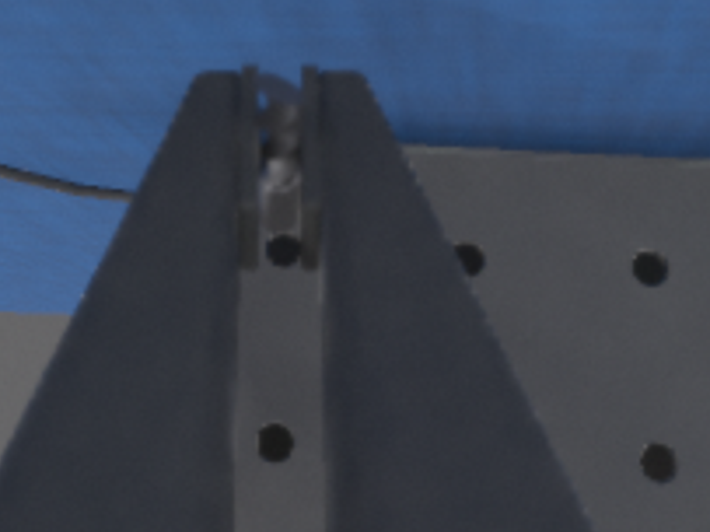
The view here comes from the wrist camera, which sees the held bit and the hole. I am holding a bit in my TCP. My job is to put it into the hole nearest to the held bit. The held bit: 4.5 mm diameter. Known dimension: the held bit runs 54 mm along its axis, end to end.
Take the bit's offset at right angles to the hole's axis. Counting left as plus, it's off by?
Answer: 0.8 mm

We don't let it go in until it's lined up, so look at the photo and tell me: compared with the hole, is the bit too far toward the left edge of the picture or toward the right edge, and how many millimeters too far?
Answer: Toward the left edge, 0.8 mm

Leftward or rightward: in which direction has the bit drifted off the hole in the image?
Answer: Leftward
